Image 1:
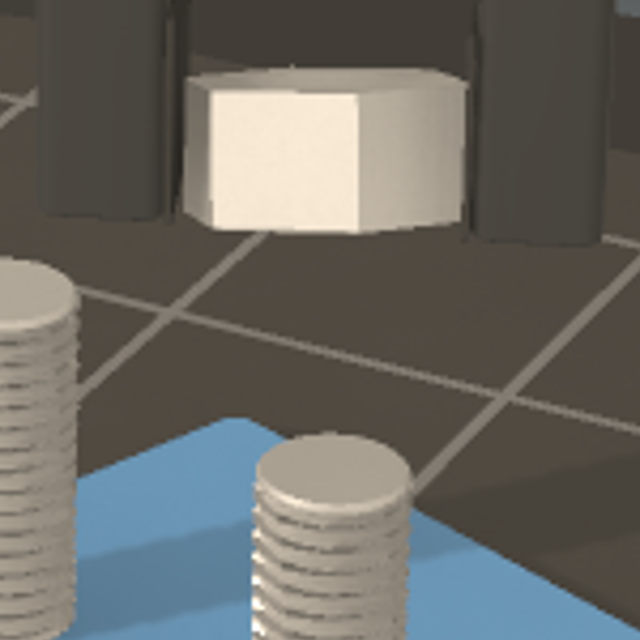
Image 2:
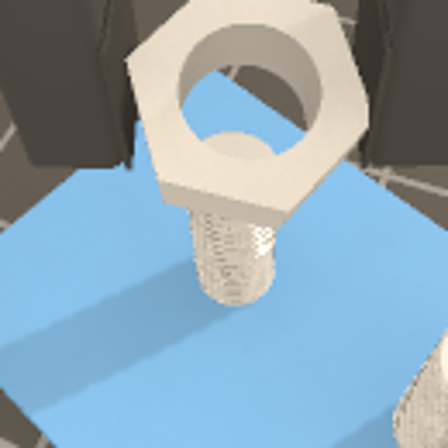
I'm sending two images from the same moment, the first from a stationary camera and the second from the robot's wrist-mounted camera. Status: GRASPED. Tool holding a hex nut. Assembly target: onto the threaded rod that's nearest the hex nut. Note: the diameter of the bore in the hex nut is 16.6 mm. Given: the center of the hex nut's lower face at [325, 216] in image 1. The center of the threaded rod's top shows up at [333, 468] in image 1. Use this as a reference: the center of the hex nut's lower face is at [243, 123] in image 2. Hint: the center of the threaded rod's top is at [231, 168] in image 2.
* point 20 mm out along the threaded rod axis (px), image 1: [338, 289]
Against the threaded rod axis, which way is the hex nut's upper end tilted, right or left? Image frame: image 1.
left
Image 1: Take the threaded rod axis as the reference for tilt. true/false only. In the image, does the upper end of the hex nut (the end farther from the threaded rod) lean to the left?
true
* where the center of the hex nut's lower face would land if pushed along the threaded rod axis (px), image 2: [244, 212]
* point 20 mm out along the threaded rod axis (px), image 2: [229, 91]
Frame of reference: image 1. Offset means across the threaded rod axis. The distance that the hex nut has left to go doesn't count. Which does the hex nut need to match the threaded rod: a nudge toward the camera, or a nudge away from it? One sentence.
It needs a nudge toward the camera.
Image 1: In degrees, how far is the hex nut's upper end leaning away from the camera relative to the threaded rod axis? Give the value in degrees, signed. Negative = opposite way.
20
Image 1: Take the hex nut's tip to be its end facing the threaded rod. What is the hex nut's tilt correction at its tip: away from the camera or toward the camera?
The tip needs 20° away from the camera.
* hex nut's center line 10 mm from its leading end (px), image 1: [324, 116]
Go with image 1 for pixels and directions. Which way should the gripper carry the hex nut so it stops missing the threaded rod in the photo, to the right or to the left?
It should carry it to the right.
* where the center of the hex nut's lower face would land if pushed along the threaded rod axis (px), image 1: [319, 427]
